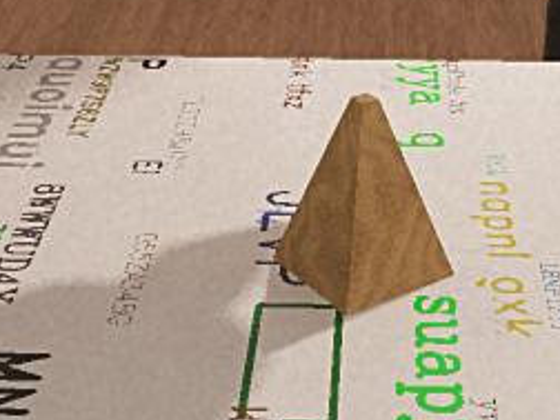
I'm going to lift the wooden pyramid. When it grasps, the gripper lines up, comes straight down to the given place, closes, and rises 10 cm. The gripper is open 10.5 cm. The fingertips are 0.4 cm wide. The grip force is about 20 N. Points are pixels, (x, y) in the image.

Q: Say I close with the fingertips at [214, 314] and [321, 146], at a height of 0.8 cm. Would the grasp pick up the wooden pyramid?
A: No
